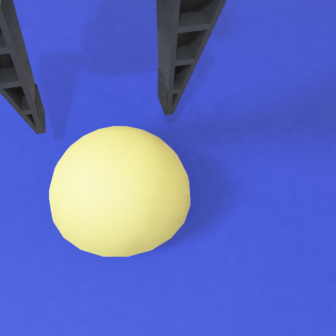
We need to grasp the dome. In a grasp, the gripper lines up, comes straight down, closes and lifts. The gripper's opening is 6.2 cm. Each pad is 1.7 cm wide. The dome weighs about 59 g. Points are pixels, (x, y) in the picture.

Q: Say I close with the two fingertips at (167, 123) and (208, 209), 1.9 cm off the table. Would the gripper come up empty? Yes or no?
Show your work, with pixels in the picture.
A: Way in: clear.
The fingers overlap it by 0.7 cm from their tips.
They meet a corner or a slope.
That's too steep for friction to hold.
Answer: Yes
